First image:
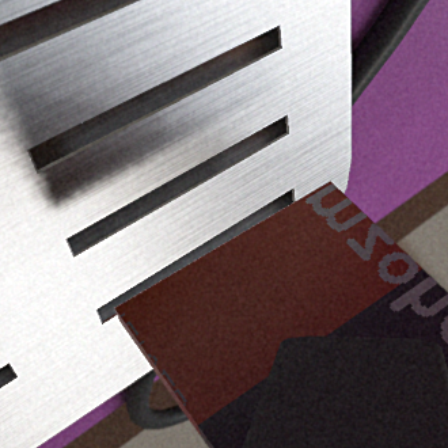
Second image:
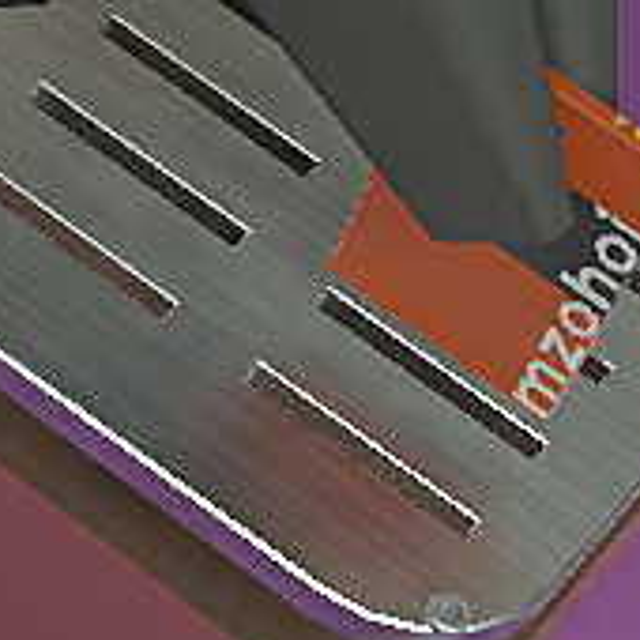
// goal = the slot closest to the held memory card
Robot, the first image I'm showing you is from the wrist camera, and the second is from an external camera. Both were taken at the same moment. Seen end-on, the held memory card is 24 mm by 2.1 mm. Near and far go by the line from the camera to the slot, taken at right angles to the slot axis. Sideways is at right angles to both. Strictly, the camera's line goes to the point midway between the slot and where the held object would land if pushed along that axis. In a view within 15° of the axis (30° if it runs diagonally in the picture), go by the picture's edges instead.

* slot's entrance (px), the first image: x=186, y=181
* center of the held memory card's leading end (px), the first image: x=230, y=245
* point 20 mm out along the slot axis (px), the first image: x=311, y=318
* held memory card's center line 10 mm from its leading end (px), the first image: x=290, y=314
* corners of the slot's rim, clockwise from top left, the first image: x=67, y=239, x=286, y=116, x=287, y=133, x=74, y=255
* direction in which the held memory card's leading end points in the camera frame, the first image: [-0.64, -0.55, 0.54]
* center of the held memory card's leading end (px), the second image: x=439, y=339
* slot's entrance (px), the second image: x=430, y=372
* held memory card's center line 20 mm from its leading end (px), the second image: x=517, y=188
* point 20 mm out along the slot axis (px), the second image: x=505, y=233
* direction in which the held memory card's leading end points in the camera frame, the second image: [-0.16, 0.50, 0.85]
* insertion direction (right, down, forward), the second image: [-0.15, 0.47, 0.87]
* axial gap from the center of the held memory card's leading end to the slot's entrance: 7 mm
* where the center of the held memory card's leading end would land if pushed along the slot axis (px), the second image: x=413, y=388
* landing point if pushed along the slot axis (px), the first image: x=189, y=199
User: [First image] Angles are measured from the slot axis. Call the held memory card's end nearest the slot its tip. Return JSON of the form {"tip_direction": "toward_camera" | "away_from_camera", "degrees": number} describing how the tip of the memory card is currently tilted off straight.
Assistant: {"tip_direction": "away_from_camera", "degrees": 2}
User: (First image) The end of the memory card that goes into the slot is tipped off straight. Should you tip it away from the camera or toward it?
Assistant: toward
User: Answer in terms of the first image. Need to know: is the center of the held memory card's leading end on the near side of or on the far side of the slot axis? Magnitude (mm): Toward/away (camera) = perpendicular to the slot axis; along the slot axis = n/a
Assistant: 2 mm to the far side
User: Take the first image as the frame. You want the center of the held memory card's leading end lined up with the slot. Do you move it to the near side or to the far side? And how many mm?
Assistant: 2 mm to the near side
